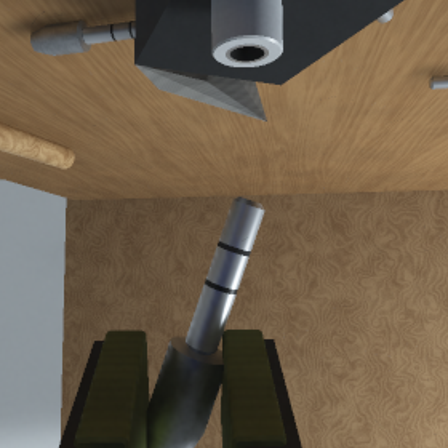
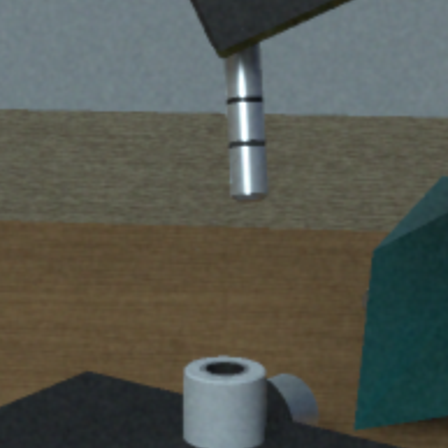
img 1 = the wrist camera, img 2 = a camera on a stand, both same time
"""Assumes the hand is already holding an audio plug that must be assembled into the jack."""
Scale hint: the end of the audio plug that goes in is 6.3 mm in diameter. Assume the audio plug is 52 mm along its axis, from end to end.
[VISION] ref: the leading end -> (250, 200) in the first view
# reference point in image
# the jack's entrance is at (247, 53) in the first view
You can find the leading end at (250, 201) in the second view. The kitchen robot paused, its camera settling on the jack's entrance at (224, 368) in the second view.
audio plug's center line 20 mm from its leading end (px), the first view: (216, 300)
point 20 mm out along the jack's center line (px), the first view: (248, 151)
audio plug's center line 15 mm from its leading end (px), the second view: (245, 113)
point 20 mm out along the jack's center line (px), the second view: (226, 258)
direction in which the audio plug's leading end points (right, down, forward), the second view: [0.04, 1.00, -0.09]
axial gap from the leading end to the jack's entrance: 30 mm
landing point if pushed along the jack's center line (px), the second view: (247, 370)
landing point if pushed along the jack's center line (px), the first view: (247, 44)
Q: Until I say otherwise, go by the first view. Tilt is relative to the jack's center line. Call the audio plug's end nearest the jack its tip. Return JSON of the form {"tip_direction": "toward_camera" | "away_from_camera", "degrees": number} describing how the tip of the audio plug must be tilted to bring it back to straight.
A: {"tip_direction": "away_from_camera", "degrees": 6.7}
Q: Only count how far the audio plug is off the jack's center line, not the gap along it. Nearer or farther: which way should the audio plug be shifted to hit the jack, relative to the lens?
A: Farther
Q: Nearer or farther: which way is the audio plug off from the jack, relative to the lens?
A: Nearer
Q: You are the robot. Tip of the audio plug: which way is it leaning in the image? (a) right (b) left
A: a
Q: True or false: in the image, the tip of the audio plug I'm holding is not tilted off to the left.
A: True
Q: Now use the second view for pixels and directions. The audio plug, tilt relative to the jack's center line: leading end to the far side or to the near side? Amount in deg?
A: 20.3° to the near side
